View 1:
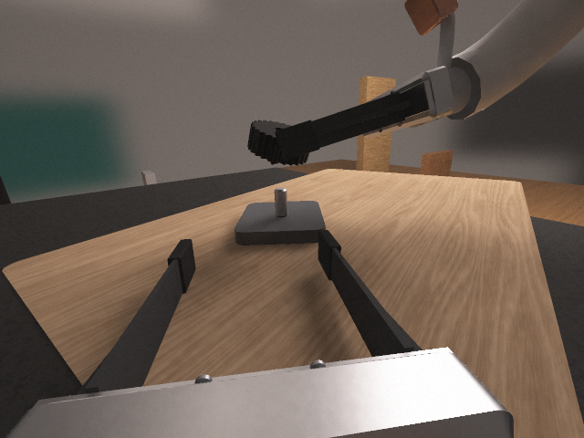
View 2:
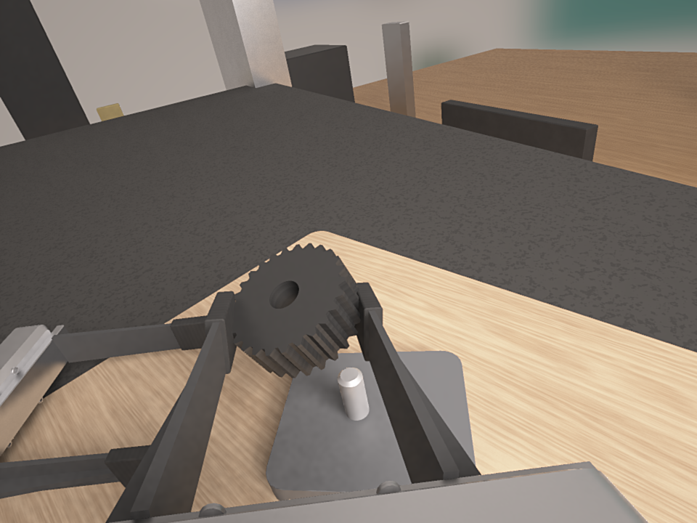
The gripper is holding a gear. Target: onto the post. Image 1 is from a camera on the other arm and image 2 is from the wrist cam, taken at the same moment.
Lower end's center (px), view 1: (277, 152)
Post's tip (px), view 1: (280, 188)
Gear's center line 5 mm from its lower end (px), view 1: (278, 147)
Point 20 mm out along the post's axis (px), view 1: (279, 170)
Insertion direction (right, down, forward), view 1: [0.04, 0.94, 0.33]
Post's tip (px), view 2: (349, 374)
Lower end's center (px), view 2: (306, 319)
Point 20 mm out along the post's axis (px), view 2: (342, 347)
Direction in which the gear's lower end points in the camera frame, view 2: [0.39, 0.61, 0.69]
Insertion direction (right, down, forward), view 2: [0.16, 0.83, 0.54]
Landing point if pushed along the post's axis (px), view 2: (322, 375)
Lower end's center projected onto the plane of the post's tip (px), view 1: (280, 191)

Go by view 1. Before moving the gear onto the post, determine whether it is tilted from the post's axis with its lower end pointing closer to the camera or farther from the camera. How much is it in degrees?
Farther, 14°

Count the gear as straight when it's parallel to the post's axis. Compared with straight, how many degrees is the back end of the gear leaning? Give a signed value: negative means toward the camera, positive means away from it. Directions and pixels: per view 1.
-14°

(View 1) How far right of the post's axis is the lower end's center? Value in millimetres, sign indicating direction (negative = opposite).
-0.6

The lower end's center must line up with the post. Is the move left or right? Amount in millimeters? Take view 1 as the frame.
Right, 0.6 mm

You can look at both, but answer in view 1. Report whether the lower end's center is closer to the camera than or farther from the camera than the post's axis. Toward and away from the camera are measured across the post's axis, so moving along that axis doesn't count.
Closer

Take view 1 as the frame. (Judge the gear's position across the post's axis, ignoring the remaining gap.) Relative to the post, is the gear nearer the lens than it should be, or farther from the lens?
Nearer

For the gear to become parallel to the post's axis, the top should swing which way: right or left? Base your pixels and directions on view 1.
Left

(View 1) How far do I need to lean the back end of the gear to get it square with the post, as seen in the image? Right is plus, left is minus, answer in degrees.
-15°

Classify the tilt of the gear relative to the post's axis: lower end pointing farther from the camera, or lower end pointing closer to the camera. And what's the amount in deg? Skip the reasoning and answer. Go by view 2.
Farther, 11°

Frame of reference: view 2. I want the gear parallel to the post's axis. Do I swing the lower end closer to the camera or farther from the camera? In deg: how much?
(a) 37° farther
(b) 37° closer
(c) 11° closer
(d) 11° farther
c

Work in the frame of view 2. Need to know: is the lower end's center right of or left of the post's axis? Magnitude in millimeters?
Left, 13.9 mm

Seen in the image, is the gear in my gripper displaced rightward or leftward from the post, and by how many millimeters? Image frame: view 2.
Leftward, 13.9 mm
